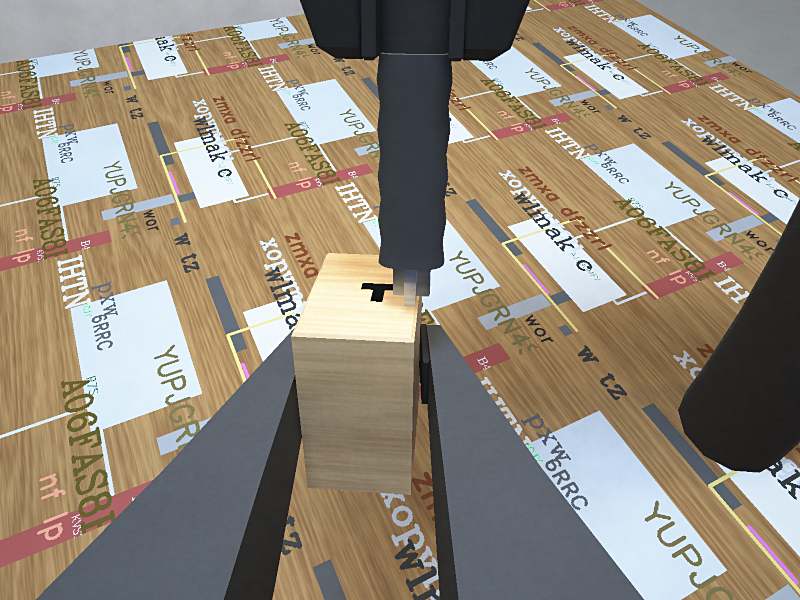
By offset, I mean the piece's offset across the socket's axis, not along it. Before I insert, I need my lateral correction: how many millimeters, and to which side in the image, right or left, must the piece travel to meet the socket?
5.7 mm, left
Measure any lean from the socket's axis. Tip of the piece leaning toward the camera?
Yes
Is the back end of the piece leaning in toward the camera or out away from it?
away
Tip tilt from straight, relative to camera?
3° toward the camera.
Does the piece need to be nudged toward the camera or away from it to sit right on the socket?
Away from it
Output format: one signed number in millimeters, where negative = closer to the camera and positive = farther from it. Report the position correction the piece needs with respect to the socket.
4.7
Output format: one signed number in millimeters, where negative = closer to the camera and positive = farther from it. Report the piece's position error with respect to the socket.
-4.7
